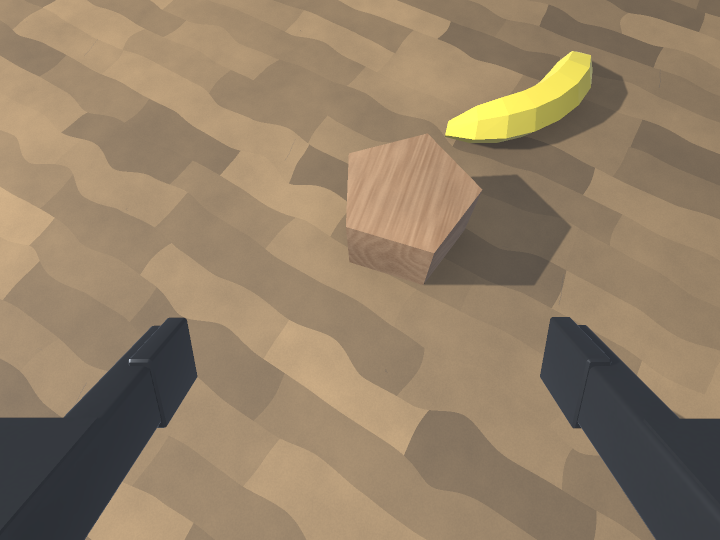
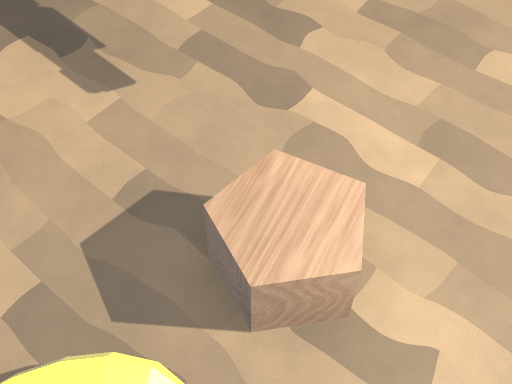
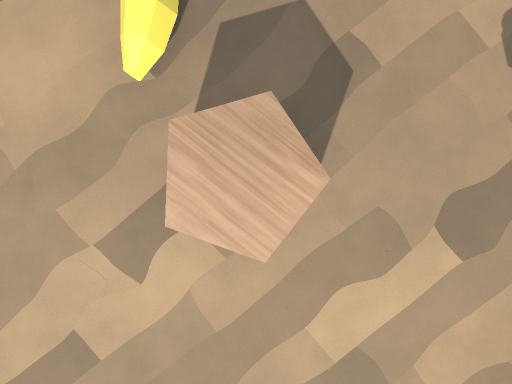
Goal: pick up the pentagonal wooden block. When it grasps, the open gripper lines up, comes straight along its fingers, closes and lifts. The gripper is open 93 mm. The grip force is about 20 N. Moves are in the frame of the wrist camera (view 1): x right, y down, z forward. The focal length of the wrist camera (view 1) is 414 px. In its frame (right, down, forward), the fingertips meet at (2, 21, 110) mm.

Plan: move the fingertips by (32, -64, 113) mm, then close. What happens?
It slips out of the fingers as they lift.

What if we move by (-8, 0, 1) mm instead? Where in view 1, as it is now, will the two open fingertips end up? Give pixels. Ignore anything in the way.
(163, 347) and (510, 346)

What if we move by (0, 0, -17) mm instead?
(162, 362) and (577, 361)

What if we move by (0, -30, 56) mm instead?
(249, 246) and (481, 245)

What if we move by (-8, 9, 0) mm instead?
(163, 379) and (513, 380)
